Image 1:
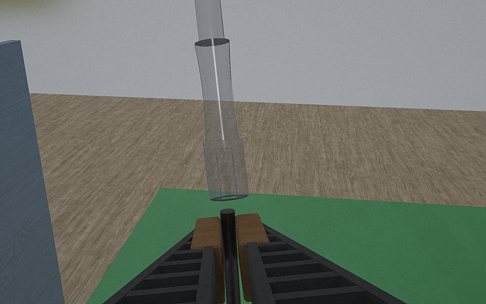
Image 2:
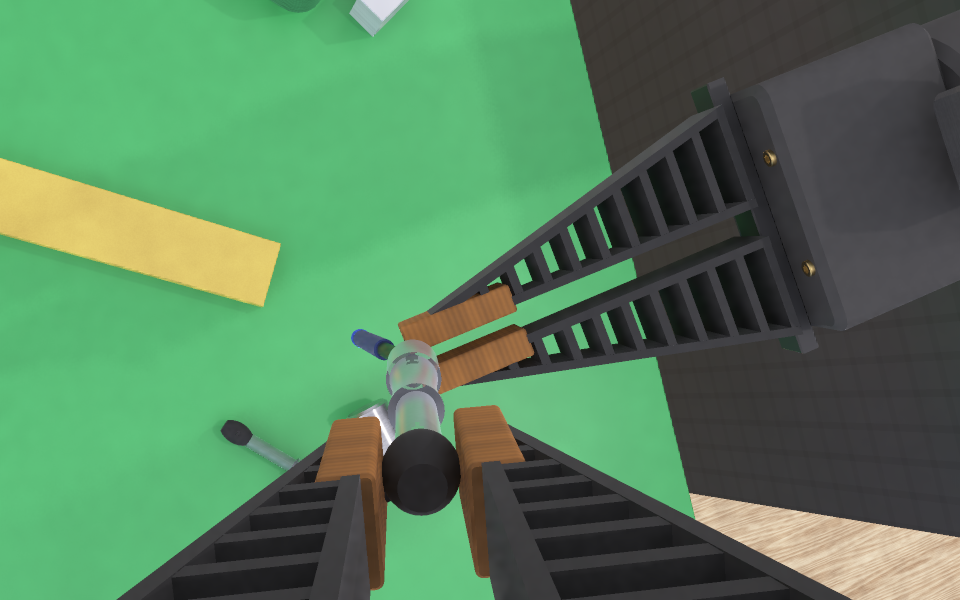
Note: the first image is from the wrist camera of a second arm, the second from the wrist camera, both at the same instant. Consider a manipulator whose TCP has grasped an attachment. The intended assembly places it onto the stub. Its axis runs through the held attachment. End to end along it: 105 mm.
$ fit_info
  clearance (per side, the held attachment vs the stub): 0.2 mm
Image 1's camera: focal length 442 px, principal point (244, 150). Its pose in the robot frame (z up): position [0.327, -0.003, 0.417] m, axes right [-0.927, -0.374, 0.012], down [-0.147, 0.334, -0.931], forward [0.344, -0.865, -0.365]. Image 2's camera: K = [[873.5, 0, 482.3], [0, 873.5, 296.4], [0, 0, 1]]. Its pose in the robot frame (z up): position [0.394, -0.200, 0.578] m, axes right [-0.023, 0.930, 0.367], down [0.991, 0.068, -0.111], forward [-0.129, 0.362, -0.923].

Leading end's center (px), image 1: (229, 197)
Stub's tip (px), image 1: (227, 211)
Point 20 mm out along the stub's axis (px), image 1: (223, 155)
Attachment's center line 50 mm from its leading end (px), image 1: (213, 54)
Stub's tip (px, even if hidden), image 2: (415, 364)
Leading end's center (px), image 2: (412, 364)
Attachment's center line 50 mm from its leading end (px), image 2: (415, 406)
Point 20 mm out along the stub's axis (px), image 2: (427, 370)
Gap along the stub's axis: 4.4 mm
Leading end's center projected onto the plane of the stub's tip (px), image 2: (409, 363)
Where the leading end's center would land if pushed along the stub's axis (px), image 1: (230, 209)

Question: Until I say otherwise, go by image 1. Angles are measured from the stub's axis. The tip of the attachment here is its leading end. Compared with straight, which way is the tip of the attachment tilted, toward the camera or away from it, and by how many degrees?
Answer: Toward the camera, 10°

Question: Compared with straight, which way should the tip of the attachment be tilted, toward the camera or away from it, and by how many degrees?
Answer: Away from the camera, 10°

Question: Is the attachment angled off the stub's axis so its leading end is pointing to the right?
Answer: Yes

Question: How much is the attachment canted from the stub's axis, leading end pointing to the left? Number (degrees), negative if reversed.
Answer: -2

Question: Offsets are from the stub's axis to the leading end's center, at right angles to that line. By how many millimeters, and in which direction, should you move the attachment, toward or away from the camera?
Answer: 1.2 mm toward the camera

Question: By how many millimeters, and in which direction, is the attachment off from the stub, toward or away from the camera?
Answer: 1.2 mm away from the camera
